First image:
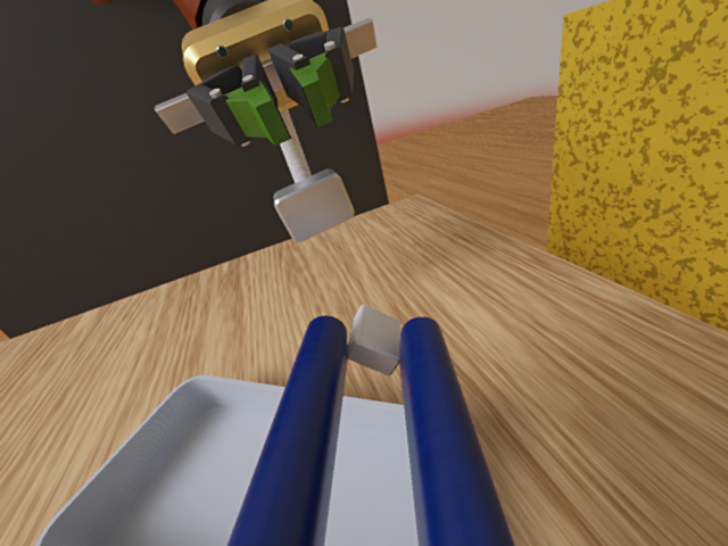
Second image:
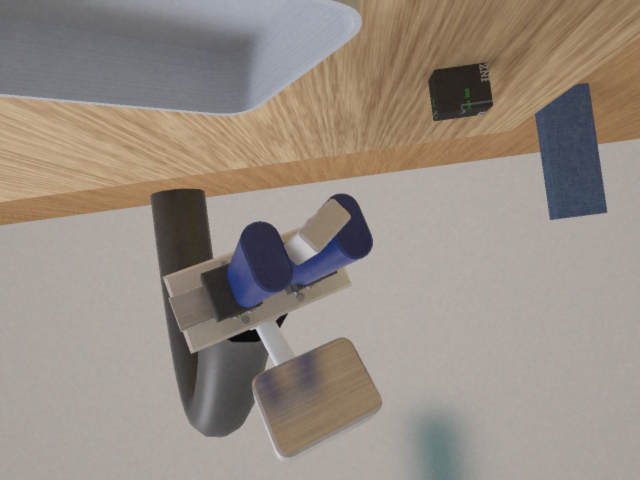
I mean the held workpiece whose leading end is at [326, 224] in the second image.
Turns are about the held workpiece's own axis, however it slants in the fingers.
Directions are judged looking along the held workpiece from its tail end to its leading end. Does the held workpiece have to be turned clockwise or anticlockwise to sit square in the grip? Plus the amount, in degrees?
25.0 deg anticlockwise

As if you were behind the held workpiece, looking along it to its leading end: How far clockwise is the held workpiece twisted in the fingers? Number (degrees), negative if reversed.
25.0

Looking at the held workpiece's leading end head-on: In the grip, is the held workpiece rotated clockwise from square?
no
